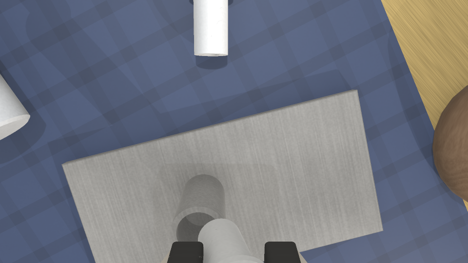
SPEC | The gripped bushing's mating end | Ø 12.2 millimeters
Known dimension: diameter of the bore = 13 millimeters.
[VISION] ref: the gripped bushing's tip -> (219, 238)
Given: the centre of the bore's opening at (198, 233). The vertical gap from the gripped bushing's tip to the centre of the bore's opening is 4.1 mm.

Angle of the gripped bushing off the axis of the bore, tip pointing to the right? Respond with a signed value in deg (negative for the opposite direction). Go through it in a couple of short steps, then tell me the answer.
Tip at (219, 238)
10 mm back along its center line: (225, 257)
If it were straight, that would be at (219, 257)
The difference has a component of 6.5 px to the right
At about 3.97 px/mm, that's 6.5 / 3.97 = 1.6 mm
Its rear end leans asin(1.6 / 10) = 9° that way, so its tip points to the left
=> -9
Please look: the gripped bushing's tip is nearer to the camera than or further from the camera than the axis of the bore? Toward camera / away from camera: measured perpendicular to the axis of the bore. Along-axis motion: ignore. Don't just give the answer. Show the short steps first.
Tip at (219, 238), bore at (198, 233)
Gap along the axis ≈ 4.1 mm
Pushed straight in, it lands at (219, 232)
Its miss has a component of 2.2 px nearer to the camera
Scale that way ≈ 3.2 px/mm
Offset = 2.2 / 3.2 = 0.7 mm
=> nearer
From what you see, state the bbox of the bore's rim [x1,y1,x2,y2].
[176, 212, 220, 253]
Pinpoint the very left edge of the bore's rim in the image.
(176, 232)
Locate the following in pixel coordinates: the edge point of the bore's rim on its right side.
(220, 234)
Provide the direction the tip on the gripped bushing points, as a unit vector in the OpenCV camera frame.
[-0.21, -0.16, 0.97]
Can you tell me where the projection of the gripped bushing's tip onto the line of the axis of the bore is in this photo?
(197, 240)
